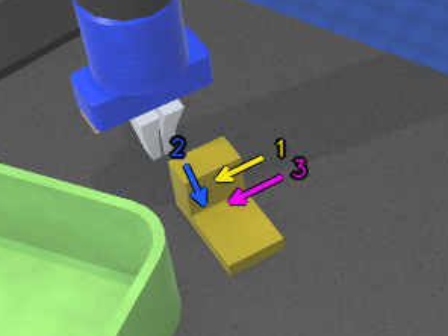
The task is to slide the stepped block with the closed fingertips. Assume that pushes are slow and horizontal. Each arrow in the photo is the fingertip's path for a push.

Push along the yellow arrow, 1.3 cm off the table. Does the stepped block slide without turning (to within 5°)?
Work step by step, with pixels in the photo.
The push goes from (261, 158) to (218, 179).
In the photo, it goes mostly left.
The center of mass is at (218, 199). Projected to the push's height, it's at (219, 204).
The push's line passes above the center of mass.
Pushing left, above the center of mass, turns it counterclockwise.
Answer: No.
